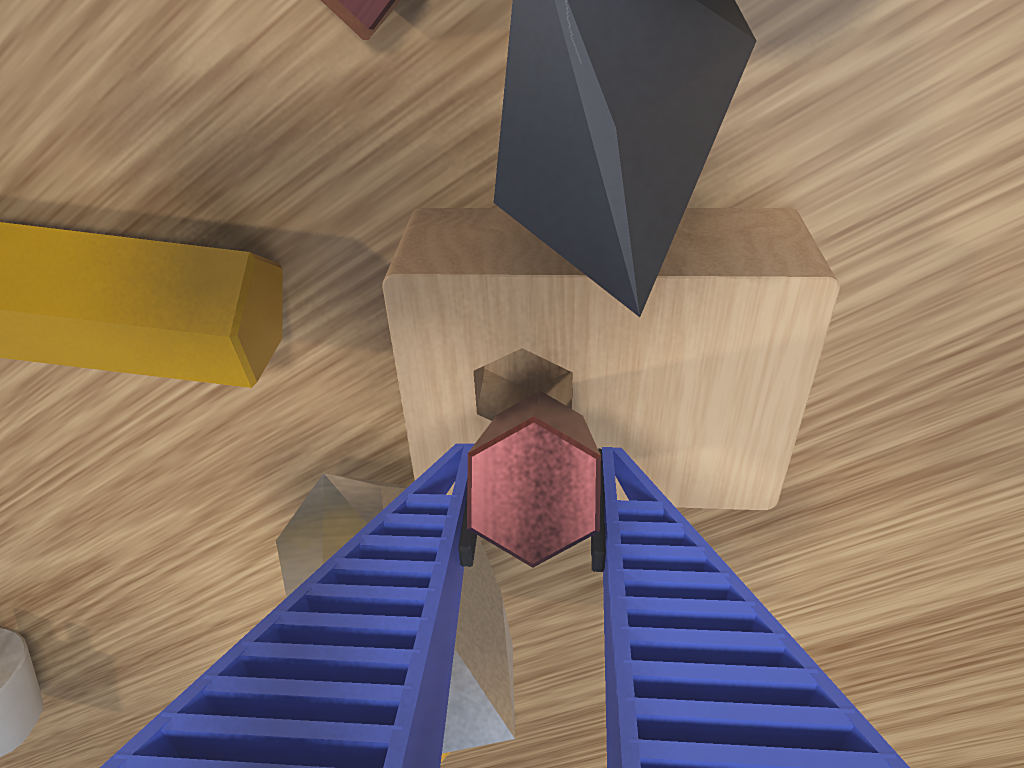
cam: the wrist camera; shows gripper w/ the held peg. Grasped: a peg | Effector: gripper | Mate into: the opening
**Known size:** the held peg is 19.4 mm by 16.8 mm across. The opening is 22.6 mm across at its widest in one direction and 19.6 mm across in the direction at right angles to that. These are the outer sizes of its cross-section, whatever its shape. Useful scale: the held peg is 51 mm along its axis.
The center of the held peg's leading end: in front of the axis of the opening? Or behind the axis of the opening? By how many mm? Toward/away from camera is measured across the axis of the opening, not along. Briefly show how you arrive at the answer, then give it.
Tip at (539, 439), opening at (523, 394)
Gap along the axis ≈ 7.2 mm
Pushed straight in, it lands at (541, 415)
Its miss has a component of 19.8 px away from the viewer
Scale that way ≈ 3.78 px/mm
Offset = 19.8 / 3.78 = 5.2 mm
=> Behind, 5.2 mm
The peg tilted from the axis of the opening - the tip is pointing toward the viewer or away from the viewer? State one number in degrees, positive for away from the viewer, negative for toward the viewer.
35
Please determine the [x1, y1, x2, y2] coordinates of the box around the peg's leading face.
[500, 396, 579, 481]
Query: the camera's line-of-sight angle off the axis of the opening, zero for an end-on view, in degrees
39 degrees
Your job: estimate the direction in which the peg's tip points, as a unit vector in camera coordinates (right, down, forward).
[0.05, -0.06, 1.00]
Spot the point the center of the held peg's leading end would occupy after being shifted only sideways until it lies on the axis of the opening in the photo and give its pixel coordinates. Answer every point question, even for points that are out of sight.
(521, 417)
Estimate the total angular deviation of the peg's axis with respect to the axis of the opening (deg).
35 degrees
